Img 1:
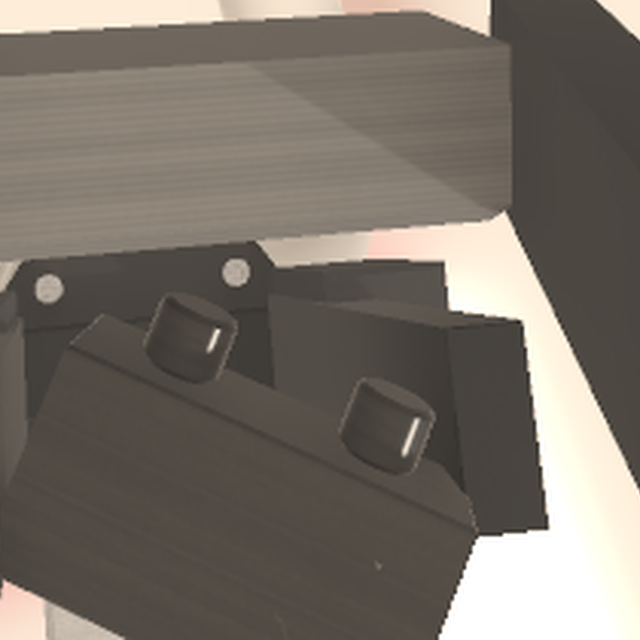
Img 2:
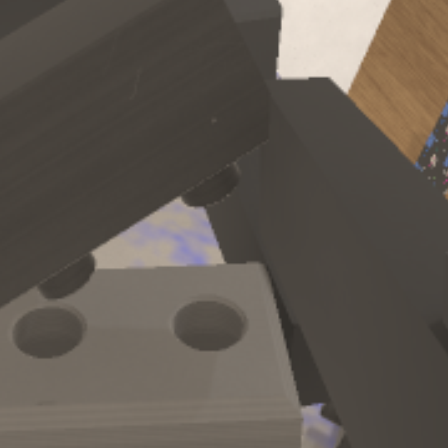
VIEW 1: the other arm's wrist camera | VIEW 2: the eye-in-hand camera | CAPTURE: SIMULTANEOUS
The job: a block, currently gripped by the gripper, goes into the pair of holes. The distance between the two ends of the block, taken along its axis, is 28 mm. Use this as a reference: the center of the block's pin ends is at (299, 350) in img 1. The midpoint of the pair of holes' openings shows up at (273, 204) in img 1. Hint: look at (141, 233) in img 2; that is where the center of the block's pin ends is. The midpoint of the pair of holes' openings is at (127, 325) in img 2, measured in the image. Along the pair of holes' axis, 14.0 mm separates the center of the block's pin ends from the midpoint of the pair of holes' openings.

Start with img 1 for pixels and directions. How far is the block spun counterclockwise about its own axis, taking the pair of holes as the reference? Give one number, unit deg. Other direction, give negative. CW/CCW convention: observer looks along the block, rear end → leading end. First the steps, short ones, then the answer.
Across its leading end, its midline runs from (167, 291) to (436, 410)
Matched to the pair of holes, that would run from (166, 300) to (428, 397)
So it's rolled about 16° counterclockwise
Final answer: 16
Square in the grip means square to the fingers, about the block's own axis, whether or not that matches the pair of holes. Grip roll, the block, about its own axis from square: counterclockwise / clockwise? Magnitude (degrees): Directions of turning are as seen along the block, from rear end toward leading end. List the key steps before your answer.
Across its leading end, its midline runs from (167, 291) to (436, 410)
Square in the fingers, that would run from (165, 300) to (429, 398)
So it's rolled about 16° counterclockwise
Final answer: 16 deg counterclockwise
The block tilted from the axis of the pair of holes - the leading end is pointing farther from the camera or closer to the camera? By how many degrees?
8 deg farther
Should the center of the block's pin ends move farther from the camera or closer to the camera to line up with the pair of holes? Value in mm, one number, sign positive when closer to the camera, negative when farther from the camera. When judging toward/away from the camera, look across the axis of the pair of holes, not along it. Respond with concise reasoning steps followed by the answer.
Img 1: leading end at (299, 350), pair of holes at (273, 204)
Img 2: leading end at (141, 233), pair of holes at (127, 325)
Let g be the gap along the axis, d the offset away from img 1's camera, and s the offset to the right in img 1
s ≈ 2.0 mm
In img 1 it looks 13.6 mm out along the axis: 0.96 g - 0.27 d = 13.6
In img 2 it looks 10.7 mm out along the axis: 0.72 g - 0.68 d + 0.14 s = 10.7
Solving: g = 14.0 mm, d = -0.5 mm
Final answer: -0.5
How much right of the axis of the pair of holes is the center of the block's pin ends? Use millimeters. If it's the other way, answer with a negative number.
2.0
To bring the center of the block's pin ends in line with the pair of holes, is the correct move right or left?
Left
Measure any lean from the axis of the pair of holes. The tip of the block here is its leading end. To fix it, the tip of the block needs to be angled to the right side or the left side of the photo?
It needs to be angled to the left side.
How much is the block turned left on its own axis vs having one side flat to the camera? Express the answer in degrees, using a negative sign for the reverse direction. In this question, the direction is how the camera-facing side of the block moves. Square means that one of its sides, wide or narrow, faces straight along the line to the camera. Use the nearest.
-2
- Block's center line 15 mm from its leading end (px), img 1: (240, 499)
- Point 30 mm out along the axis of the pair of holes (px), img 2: (122, 126)
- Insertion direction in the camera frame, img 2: [0.03, 0.87, 0.50]
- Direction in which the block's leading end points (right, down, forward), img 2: [0.45, 0.79, 0.41]
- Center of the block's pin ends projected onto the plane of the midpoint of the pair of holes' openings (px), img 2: (142, 320)
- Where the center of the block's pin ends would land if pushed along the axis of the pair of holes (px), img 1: (294, 205)
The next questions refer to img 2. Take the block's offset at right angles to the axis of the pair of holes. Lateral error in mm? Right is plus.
1.9 mm
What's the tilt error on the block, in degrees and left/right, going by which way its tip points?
25° right
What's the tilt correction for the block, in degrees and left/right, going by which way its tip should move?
25° left
